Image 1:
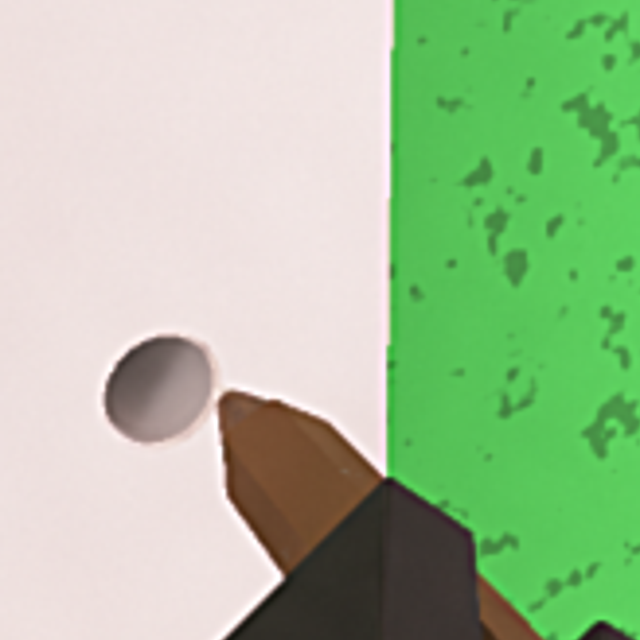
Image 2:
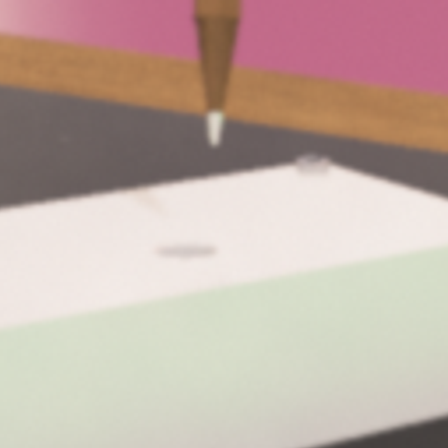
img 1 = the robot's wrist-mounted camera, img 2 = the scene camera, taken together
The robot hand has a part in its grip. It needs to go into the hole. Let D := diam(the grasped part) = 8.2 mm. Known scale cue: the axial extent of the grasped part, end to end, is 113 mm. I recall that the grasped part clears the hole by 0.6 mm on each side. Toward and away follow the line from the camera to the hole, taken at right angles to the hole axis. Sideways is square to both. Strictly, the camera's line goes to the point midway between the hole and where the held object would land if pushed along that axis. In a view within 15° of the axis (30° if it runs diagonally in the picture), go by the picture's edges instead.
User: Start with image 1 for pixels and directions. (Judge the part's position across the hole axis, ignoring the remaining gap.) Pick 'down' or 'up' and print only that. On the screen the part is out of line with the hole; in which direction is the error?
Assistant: up
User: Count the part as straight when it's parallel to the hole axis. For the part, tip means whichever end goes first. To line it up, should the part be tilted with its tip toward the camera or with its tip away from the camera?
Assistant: Tilt it 17° with its tip toward the camera.
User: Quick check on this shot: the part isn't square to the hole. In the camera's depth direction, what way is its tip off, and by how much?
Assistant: Away from the camera, 17°
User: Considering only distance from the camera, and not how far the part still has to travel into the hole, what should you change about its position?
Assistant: Move it farther from the camera
